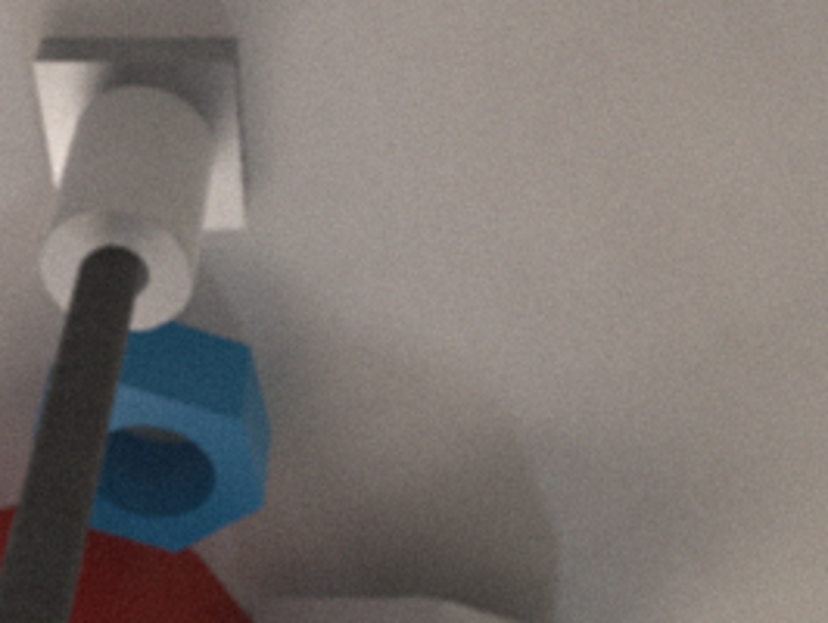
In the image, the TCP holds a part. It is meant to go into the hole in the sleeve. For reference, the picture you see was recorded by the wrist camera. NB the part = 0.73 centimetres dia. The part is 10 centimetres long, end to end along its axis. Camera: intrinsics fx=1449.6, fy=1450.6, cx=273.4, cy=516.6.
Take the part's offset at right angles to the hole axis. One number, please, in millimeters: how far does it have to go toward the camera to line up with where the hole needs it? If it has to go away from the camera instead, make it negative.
-2 mm

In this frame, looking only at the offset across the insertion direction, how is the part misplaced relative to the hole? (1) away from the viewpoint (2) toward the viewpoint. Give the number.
2

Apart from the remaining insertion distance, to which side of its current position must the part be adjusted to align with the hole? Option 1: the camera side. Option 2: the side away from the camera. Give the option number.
2

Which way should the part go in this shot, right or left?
It should go right.

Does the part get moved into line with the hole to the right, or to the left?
right

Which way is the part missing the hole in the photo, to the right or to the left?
It's missing it to the left.
